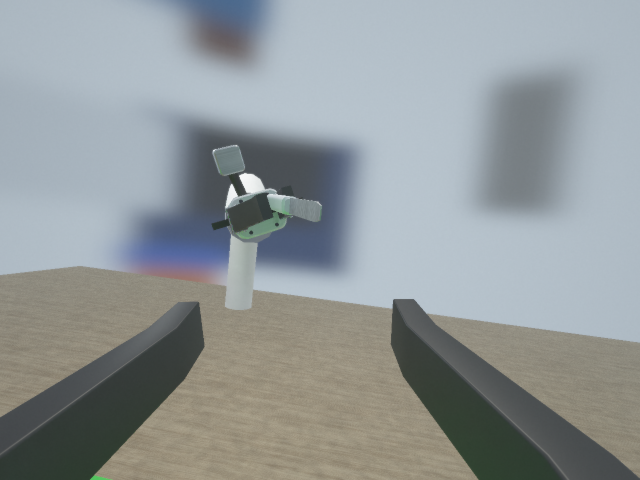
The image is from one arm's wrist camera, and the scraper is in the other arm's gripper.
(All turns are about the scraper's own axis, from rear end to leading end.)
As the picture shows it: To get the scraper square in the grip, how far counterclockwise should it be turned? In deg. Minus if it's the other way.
19
